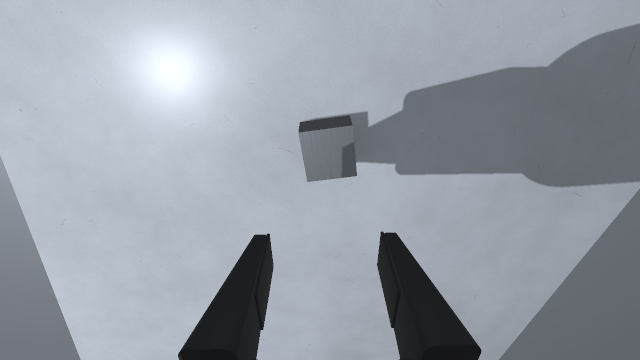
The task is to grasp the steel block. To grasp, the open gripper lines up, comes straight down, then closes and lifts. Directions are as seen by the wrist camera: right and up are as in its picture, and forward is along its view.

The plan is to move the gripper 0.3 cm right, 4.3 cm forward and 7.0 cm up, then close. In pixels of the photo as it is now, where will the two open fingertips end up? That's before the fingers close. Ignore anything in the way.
(289, 104) and (368, 103)

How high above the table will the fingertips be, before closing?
0.9 cm

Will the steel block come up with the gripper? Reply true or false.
false

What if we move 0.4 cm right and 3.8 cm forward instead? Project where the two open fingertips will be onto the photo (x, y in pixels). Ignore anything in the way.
(290, 233) and (372, 232)

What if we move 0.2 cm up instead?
(272, 245) and (378, 243)

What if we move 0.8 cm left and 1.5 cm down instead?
(251, 287) and (357, 286)

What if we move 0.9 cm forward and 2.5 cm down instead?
(275, 302) and (374, 300)

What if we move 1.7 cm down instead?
(271, 293) and (378, 291)

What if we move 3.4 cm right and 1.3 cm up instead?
(356, 217) and (463, 215)

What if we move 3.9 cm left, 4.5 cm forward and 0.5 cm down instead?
(214, 239) and (292, 238)
